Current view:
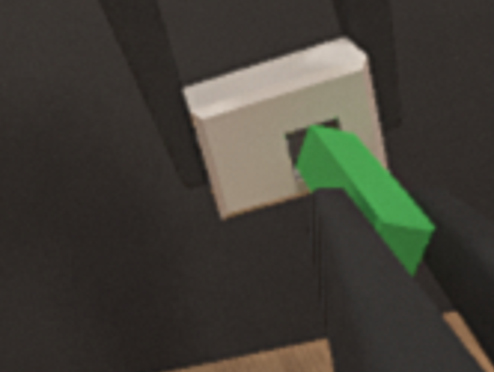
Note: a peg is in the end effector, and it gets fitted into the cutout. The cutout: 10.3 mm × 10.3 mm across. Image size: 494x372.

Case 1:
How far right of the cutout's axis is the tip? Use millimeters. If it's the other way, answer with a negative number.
1
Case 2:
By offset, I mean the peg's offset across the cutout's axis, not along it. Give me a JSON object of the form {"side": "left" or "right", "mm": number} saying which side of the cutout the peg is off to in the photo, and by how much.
{"side": "right", "mm": 1}
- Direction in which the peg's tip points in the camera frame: [-0.01, -0.45, 0.89]
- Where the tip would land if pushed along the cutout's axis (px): (323, 148)
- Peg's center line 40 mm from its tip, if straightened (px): (388, 243)
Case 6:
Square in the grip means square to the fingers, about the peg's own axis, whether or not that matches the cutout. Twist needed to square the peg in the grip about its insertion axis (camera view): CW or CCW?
CCW
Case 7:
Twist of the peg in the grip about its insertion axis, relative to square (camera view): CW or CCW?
CW
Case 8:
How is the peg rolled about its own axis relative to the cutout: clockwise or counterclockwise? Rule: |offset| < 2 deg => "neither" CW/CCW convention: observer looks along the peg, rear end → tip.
Clockwise
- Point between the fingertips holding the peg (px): (373, 207)
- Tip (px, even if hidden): (324, 149)
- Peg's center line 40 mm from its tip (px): (392, 242)
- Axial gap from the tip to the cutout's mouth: 0 mm
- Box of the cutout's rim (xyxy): [285, 118, 347, 180]
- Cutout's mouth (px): (316, 150)
